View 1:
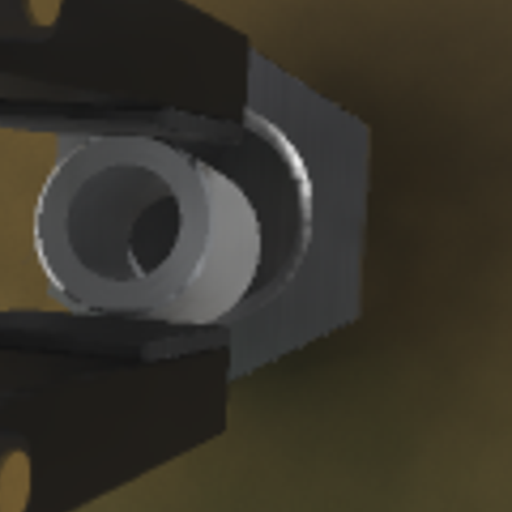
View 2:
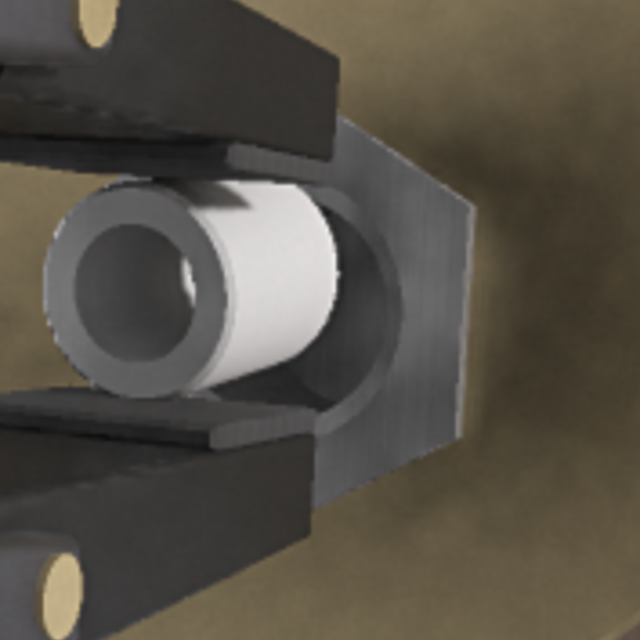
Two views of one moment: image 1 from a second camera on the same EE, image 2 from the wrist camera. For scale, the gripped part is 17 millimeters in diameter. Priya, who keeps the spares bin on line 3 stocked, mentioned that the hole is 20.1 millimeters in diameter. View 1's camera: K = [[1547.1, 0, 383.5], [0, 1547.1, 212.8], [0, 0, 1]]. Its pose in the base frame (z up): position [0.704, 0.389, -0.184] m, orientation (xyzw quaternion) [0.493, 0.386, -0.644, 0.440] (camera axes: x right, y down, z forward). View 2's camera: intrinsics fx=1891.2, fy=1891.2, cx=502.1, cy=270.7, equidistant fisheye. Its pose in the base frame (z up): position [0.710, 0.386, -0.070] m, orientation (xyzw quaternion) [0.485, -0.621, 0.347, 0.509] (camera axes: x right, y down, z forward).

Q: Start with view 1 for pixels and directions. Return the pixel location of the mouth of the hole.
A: x=204, y=212
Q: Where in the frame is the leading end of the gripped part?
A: x=178, y=245
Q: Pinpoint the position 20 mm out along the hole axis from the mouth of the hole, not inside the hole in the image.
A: x=134, y=209
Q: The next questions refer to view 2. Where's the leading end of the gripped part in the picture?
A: x=245, y=267
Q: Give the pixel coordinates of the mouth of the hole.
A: x=272, y=308
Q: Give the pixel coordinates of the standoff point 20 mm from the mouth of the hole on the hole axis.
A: x=181, y=310
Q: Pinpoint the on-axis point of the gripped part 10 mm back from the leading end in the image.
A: x=189, y=280
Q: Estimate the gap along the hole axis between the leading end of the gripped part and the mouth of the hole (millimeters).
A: 7.1
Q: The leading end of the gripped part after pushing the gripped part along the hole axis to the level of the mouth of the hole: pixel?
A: x=275, y=269
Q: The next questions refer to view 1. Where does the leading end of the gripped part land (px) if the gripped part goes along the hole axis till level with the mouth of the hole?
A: x=201, y=245
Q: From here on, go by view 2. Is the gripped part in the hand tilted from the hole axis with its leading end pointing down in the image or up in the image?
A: Up
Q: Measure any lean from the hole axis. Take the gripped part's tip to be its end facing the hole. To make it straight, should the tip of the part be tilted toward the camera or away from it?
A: The tip should be tilted 5° away from the camera.
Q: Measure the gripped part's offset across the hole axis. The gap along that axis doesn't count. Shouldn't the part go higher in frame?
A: No
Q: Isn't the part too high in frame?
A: Yes
